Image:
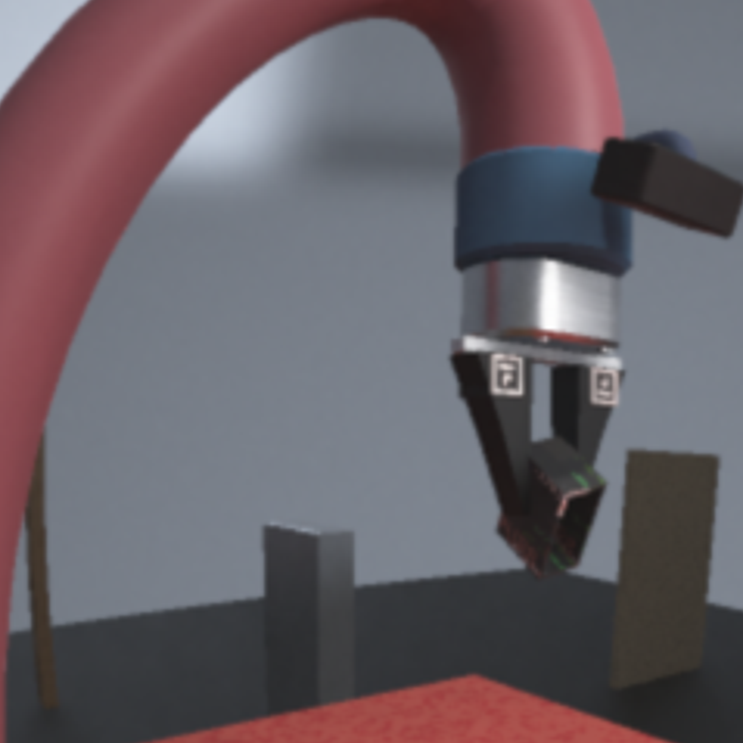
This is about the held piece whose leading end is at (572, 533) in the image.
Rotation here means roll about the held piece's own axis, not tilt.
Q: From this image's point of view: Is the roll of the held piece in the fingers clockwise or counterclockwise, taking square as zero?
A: counterclockwise
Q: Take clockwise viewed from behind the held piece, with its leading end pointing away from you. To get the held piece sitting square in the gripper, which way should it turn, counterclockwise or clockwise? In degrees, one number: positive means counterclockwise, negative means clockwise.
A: 14
